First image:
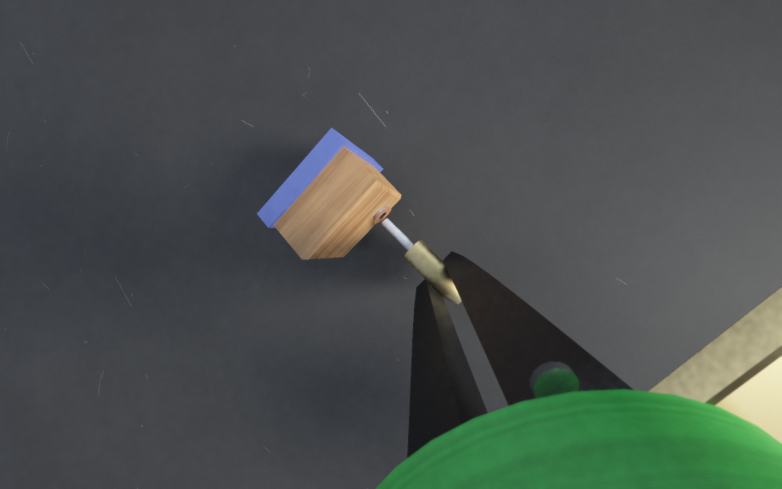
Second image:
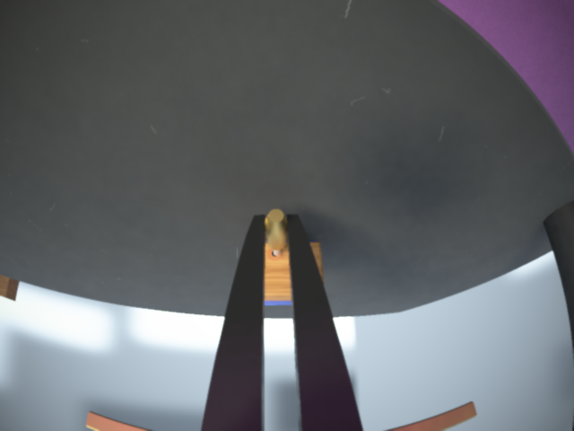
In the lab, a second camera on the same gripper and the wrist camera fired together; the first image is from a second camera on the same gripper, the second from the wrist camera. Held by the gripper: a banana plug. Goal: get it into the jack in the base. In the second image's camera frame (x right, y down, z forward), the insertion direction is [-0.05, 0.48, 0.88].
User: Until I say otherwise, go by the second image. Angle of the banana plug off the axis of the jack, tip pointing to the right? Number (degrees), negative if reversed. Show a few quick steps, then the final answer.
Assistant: Tip at [276, 253]
30 mm back along its center line: [276, 232]
If it were straight, that would be at [278, 232]
The difference has a component of 2.5 px to the left
At about 1.92 px/mm, that's 2.5 / 1.92 = 1.3 mm
Its rear end leans asin(1.3 / 30) = 2° that way, so its tip points to the right
Final answer: 2
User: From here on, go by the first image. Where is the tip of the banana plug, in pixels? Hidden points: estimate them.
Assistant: [383, 220]
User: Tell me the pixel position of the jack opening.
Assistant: [382, 215]
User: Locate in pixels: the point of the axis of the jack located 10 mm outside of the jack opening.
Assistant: [397, 231]
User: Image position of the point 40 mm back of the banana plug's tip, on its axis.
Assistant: [449, 285]
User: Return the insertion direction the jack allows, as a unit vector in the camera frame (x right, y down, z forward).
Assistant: [-0.66, -0.72, 0.20]
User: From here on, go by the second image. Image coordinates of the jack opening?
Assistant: [274, 253]
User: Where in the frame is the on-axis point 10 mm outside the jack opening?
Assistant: [275, 247]
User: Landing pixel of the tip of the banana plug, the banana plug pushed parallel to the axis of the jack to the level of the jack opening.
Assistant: [276, 254]
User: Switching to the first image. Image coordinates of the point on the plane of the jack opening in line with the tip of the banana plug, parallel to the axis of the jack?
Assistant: [380, 217]
